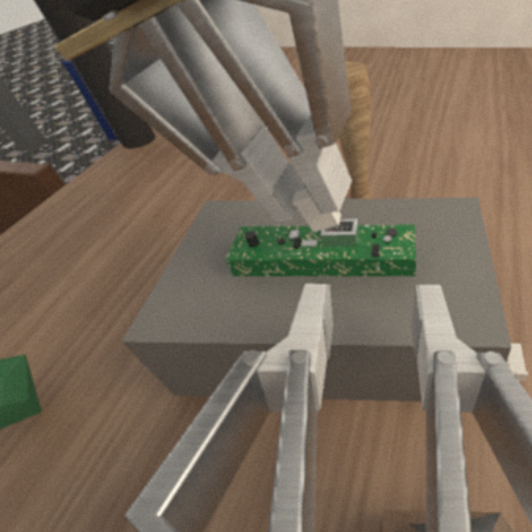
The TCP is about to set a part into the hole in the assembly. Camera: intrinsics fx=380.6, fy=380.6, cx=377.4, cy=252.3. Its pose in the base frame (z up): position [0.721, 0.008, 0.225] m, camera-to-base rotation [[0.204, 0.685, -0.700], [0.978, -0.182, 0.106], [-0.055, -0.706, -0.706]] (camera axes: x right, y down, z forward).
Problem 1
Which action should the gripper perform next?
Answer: Tilt the part's back end 17° to the right and 5° toward the viewer, pivoting on its lower end. Shift the part 6.0 mm to the right and 5.9 mm away from the viewer. Then push it straight in.
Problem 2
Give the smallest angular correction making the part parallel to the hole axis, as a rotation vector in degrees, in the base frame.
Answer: [-17, 5, 0]
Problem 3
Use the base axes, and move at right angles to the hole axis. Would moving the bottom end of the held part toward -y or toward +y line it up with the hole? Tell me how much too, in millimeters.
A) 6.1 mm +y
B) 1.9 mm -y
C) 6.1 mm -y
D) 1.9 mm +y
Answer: A
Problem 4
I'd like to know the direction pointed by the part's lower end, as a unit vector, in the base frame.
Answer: [0.08, 0.30, -0.95]
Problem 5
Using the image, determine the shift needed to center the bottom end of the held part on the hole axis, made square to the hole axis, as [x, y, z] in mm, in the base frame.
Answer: [-5.8, 6.1, 0.0]
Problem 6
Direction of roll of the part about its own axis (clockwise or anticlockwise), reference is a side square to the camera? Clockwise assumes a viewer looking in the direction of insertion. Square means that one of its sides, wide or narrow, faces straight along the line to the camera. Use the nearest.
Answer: Clockwise
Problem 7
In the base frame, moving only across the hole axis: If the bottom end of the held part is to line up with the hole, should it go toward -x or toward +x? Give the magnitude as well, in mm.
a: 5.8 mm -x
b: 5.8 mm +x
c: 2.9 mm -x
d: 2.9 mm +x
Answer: a
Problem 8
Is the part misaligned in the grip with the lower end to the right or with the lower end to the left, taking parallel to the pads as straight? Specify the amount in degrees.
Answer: Hard to tell from this view: somewhere between 17° left and 14° right. A closer look or another angle would help.
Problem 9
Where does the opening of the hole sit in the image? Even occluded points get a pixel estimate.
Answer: (339, 226)
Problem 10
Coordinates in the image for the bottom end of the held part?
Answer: (327, 223)
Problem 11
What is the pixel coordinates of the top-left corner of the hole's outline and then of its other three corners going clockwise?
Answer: (326, 221), (353, 221), (352, 231), (324, 231)
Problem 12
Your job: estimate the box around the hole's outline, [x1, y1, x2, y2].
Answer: [324, 221, 353, 231]
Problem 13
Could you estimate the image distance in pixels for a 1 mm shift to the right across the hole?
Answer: 1.8
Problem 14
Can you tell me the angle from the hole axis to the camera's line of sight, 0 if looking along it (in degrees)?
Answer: 50
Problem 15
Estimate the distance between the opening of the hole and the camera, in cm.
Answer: 21.5 cm
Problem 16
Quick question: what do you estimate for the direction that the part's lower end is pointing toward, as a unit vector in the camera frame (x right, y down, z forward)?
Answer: [0.36, 0.67, 0.65]
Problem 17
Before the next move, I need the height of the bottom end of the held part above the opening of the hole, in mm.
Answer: 8.4
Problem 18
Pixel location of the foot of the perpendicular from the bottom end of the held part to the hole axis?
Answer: (337, 214)
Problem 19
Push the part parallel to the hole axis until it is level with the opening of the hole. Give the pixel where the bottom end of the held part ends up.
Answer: (329, 235)
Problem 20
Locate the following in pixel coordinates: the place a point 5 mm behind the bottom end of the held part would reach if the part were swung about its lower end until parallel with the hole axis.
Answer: (325, 216)
